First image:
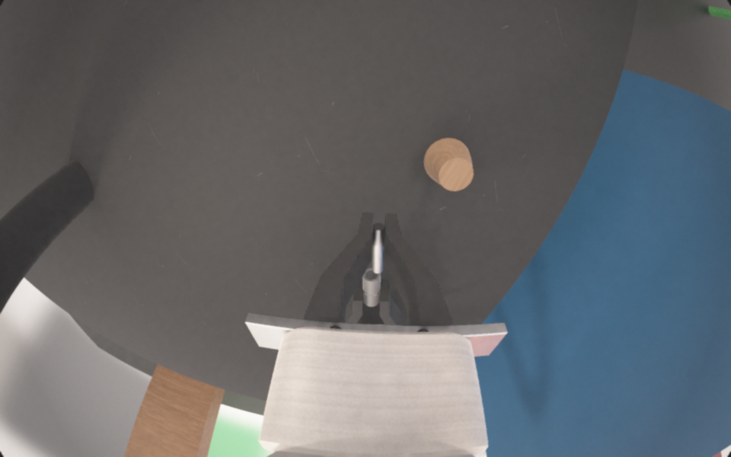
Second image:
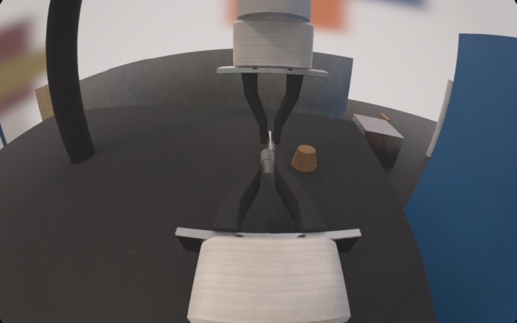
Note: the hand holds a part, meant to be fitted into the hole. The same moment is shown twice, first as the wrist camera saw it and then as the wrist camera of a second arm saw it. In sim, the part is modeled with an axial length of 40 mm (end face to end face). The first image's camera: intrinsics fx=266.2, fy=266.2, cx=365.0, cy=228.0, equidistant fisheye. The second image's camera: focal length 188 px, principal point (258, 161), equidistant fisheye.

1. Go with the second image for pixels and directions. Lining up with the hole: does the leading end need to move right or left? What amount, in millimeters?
4.1 mm left

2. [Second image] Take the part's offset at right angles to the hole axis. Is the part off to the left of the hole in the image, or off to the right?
It's off to the right.

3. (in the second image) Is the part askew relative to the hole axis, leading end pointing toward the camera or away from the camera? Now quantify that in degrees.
0 degrees
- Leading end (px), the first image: (377, 269)
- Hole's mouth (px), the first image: (371, 274)
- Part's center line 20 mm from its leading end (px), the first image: (378, 250)
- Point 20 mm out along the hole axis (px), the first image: (371, 255)
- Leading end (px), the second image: (271, 152)
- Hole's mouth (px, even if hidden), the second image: (267, 154)
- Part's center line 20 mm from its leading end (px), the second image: (270, 142)
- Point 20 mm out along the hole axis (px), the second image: (267, 143)
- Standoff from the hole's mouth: 4.8 mm
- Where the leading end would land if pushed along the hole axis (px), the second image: (271, 154)
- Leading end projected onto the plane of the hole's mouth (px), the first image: (377, 273)
